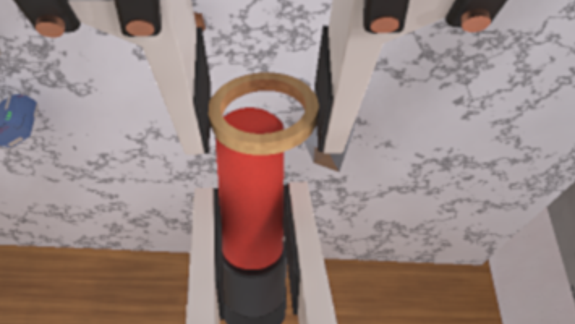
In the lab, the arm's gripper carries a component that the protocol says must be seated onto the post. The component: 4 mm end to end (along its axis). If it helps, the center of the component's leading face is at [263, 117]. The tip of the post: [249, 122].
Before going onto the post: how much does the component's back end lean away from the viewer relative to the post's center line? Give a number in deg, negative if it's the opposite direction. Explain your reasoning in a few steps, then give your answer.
If it were straight, the component would be seen about 54° from end-on
It's seen about 49° from end-on
Its back end leans 54 - 49 = 5° toward the viewer, so its leading end points away from the viewer
=> -5

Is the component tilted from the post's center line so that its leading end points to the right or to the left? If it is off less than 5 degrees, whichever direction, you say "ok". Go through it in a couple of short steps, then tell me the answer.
Leading end at [263, 117]
10 mm back along its center line: [261, 87]
If it were straight, that would be at [263, 84]
The difference has a component of 1.9 px to the left
At about 4.04 px/mm, that's 1.9 / 4.04 = 0.5 mm
Its back end leans asin(0.5 / 10) = 3° that way, so its leading end points to the right
=> ok

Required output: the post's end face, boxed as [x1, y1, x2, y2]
[221, 107, 276, 139]

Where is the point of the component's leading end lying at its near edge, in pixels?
[265, 155]

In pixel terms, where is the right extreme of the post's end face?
[276, 122]

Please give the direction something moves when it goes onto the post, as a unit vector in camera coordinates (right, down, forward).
[0.02, 0.82, 0.58]

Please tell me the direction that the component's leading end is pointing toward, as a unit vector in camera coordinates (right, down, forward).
[0.06, 0.76, 0.65]

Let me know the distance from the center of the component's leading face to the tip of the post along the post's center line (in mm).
1.6 mm

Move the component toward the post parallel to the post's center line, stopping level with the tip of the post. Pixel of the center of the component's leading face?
[263, 122]
